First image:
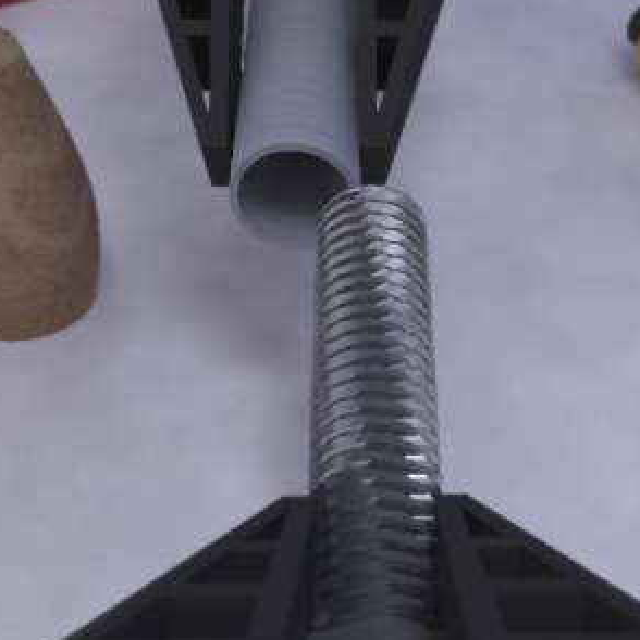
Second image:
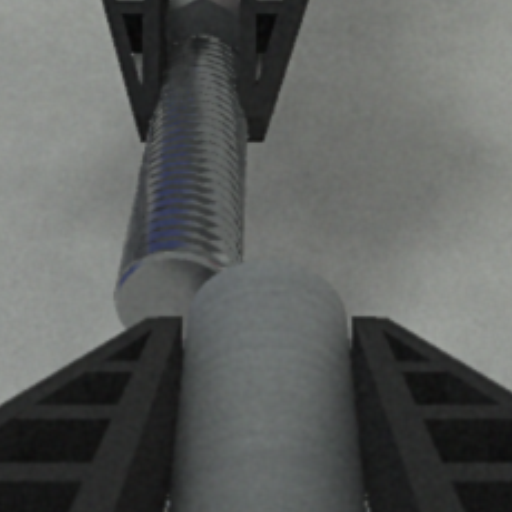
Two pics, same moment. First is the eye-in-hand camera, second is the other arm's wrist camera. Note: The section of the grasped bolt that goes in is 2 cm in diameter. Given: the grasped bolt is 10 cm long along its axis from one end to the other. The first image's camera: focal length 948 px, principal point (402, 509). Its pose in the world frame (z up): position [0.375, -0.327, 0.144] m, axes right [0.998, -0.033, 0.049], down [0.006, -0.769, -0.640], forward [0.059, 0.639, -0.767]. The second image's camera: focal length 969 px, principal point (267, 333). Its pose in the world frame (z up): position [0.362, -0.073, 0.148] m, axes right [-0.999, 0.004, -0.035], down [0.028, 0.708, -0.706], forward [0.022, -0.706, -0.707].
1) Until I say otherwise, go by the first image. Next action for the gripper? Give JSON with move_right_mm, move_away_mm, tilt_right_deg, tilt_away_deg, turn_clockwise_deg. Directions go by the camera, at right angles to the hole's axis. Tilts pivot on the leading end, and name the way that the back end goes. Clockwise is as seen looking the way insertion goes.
{"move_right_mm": -13.8, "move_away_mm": -0.4, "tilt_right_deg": 0, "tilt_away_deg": 0, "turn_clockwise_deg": 0}
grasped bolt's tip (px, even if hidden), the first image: (371, 227)
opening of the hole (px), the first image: (294, 199)
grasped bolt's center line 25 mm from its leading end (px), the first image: (373, 330)
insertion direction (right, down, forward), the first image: [-0.03, -0.84, 0.54]
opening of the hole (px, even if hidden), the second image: (267, 326)
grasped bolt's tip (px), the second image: (177, 307)
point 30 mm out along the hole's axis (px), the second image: (267, 218)
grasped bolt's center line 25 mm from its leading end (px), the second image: (187, 221)
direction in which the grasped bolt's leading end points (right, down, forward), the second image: [0.00, 0.62, -0.78]
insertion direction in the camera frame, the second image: [0.00, 0.62, -0.78]
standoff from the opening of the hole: 6.1 mm
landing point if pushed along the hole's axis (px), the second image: (174, 332)
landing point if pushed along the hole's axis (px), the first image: (371, 204)
